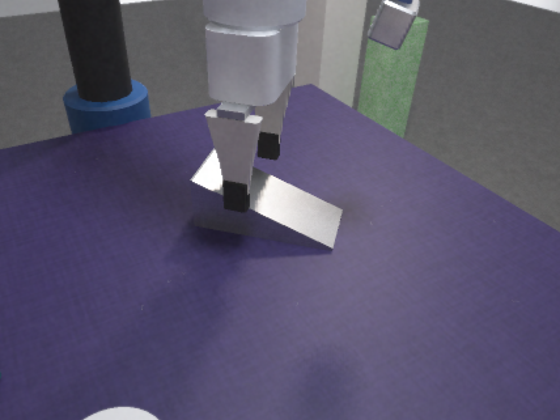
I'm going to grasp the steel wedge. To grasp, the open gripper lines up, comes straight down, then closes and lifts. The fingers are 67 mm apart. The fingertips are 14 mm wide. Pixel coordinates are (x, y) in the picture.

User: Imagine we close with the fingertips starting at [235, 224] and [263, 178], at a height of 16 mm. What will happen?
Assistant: It's held firmly, and lifts cleanly.
